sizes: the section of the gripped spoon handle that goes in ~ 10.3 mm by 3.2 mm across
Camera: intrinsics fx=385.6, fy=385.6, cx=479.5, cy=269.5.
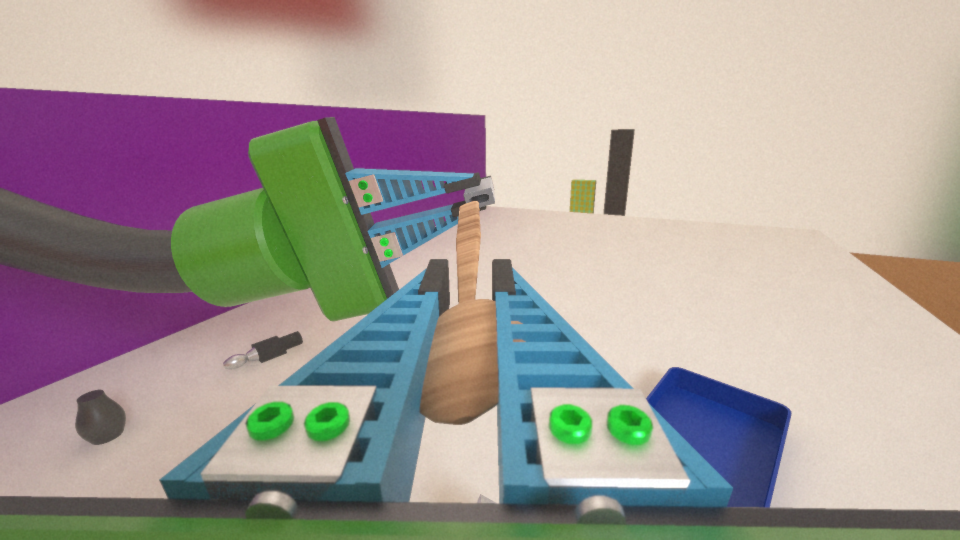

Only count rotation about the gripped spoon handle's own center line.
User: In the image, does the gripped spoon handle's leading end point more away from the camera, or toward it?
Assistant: Away

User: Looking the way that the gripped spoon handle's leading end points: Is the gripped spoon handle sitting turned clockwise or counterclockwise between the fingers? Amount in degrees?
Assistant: Counterclockwise, 18 degrees
